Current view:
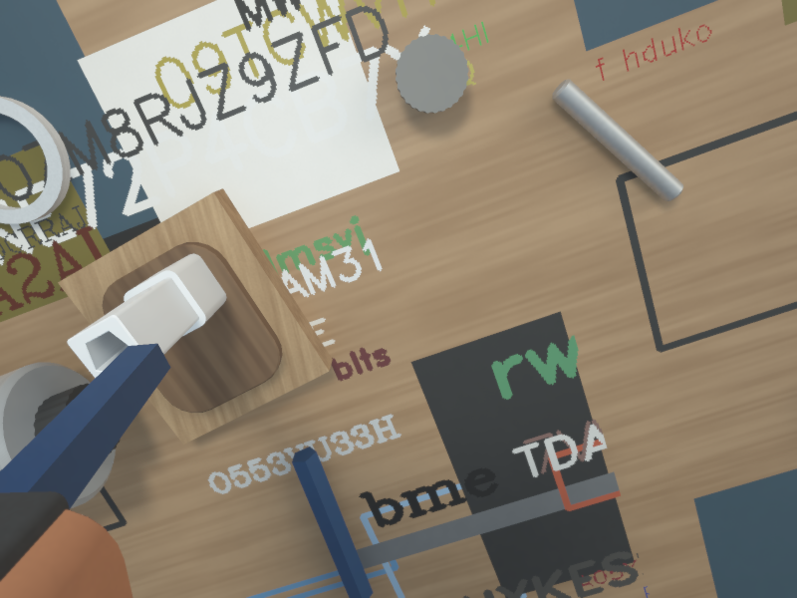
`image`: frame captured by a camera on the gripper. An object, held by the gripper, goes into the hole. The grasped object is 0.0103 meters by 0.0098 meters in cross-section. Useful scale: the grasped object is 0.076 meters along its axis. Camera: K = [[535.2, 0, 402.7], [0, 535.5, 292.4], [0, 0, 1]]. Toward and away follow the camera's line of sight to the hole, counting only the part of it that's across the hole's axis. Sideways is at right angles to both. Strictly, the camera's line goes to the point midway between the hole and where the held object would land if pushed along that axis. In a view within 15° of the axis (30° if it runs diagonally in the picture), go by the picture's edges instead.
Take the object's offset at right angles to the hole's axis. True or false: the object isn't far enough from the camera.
True

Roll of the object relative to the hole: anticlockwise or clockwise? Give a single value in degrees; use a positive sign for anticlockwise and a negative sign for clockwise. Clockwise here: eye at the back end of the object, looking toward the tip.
-26.4

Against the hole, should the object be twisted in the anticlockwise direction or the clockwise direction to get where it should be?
anticlockwise

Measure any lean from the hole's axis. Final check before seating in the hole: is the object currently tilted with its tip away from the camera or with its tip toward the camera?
It is tilted with its tip 8.7° away from the camera.

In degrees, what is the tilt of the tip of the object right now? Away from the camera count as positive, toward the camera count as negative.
+8.7°

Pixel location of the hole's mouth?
(109, 354)

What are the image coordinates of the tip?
(146, 362)

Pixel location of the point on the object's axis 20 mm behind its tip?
(113, 400)

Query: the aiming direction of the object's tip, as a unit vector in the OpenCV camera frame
[-0.15, -0.24, 0.96]

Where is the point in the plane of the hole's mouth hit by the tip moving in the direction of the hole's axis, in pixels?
(163, 346)

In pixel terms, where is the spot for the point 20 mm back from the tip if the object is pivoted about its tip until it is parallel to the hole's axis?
(99, 407)

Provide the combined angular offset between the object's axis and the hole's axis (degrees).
9.0
